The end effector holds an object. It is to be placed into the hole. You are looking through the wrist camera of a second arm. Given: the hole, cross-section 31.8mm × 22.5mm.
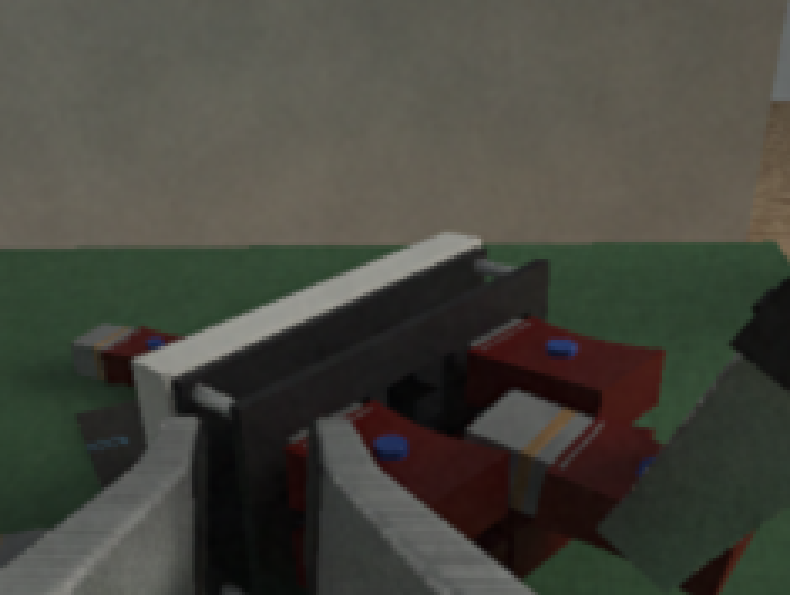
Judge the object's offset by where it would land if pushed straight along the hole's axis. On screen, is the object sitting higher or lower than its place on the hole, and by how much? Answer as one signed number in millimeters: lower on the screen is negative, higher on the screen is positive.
-3 mm
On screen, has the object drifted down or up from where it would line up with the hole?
Down
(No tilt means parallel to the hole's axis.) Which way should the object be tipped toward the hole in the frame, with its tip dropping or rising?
dropping
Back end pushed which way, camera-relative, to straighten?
Toward the camera.
